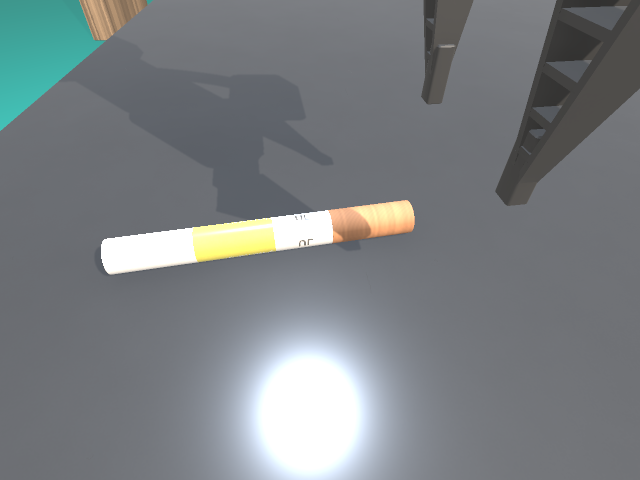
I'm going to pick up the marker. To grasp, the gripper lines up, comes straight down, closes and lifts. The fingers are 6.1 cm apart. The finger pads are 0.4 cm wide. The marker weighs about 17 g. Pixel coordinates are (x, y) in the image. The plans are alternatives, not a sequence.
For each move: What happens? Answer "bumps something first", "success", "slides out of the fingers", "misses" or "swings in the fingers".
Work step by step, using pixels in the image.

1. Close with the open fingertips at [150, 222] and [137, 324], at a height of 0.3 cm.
Way in: clear.
The fingers overlap it by 1.3 cm from their tips.
Width at the pads: 1.5 cm
Once gripped, the pads press on it head-on.
Weight: about 17 g
Center of mass: [267, 235], 5.6 cm horizontally from the middle of where it's gripped
The pads can hold that.
Answer: success

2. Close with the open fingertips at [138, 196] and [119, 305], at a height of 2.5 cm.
Way in: clear.
Between the pads: nothing. They close 0.9 cm short of it.
Answer: misses

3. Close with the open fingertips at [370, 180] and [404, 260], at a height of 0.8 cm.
Way in: clear.
The fingers overlap it by 0.8 cm from their tips.
Width at the pads: 1.6 cm
Once gripped, the pads press on it about 5° from head-on.
Weight: about 17 g
Center of mass: [267, 235], 5.9 cm horizontally from the middle of where it's gripped
The pads can hold that.
Answer: success

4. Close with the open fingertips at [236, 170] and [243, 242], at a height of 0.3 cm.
Way in: a finger hits the marker at [246, 226].
Answer: bumps something first

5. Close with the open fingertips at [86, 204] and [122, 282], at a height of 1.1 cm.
Way in: clear.
The fingers overlap it by 0.5 cm from their tips.
They meet a corner or a slope.
That's too steep for friction to hold.
Answer: slides out of the fingers

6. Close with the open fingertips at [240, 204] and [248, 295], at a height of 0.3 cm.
Way in: clear.
The fingers overlap it by 1.3 cm from their tips.
Width at the pads: 1.5 cm
Once gripped, the pads press on it head-on.
Weight: about 17 g
Center of mass: [267, 235], 1.2 cm horizontally from the middle of where it's gripped
The pads can hold that.
Answer: success

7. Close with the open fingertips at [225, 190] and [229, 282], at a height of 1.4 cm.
Way in: clear.
The fingers overlap it by 0.2 cm from their tips.
They meet a corner or a slope.
That's too steep for friction to hold.
Answer: slides out of the fingers

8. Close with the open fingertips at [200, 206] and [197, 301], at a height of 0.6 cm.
Way in: clear.
The fingers overlap it by 1.0 cm from their tips.
Width at the pads: 1.5 cm
Once gripped, the pads press on it head-on.
Weight: about 17 g
Center of mass: [267, 235], 3.2 cm horizontally from the middle of where it's gripped
The pads can hold that.
Answer: success
